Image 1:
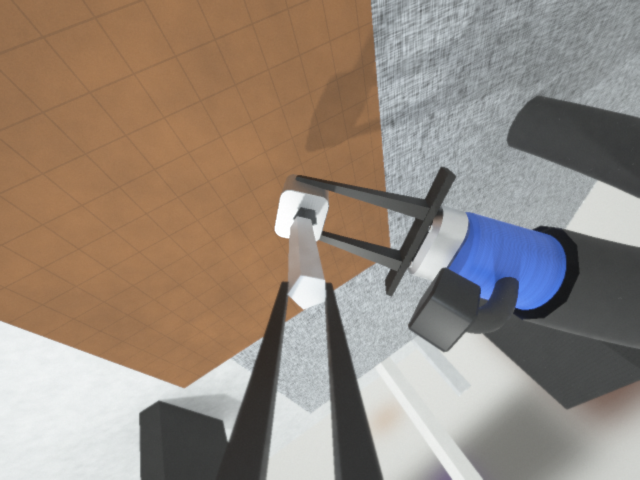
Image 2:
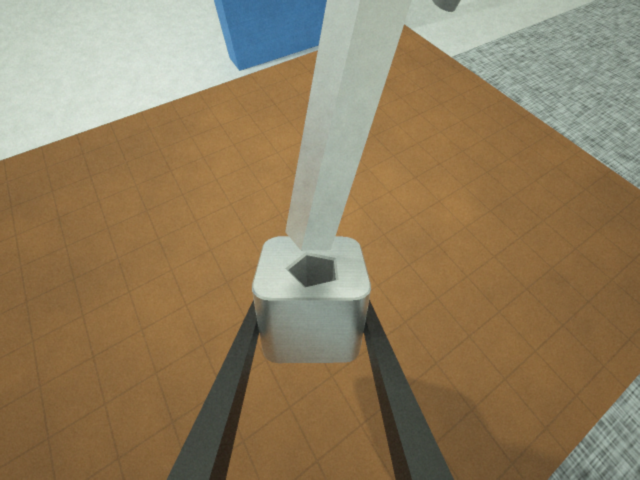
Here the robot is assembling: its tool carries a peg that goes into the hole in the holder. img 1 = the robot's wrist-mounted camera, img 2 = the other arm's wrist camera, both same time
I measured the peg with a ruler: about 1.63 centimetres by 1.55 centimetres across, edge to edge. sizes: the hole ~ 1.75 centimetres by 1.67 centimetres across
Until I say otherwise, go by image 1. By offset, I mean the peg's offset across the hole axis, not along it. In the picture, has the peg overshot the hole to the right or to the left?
It has overshot to the left.
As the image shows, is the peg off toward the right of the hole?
No
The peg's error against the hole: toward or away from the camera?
Away
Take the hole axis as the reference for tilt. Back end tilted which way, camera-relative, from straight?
Toward the camera.
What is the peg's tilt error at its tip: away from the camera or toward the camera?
The tip is off by 11.2° away from the camera.
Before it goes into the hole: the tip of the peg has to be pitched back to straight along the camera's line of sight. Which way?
Toward the lens
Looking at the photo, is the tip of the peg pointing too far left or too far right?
It's pointing too far left.
